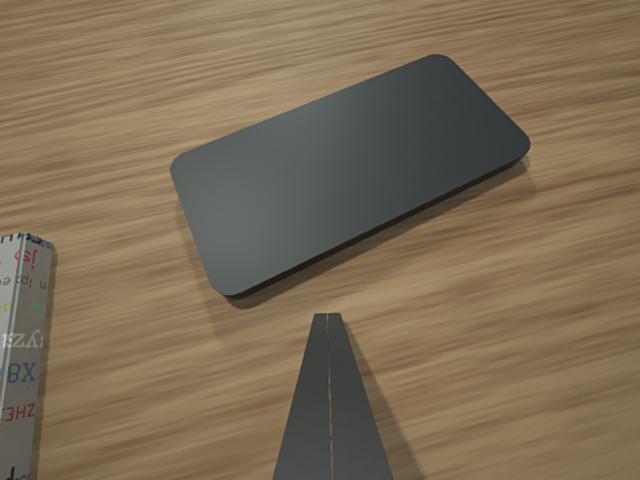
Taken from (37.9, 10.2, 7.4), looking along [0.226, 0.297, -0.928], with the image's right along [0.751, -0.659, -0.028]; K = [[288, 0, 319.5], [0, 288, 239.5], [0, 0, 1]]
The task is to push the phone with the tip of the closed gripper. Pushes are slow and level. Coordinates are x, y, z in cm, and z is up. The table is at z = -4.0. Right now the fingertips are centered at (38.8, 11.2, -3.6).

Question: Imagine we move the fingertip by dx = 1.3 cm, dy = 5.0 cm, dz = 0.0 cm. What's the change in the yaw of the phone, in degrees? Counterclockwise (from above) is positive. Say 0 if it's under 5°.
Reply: -18

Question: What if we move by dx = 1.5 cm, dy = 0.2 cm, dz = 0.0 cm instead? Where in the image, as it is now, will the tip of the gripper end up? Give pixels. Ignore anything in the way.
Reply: (353, 285)
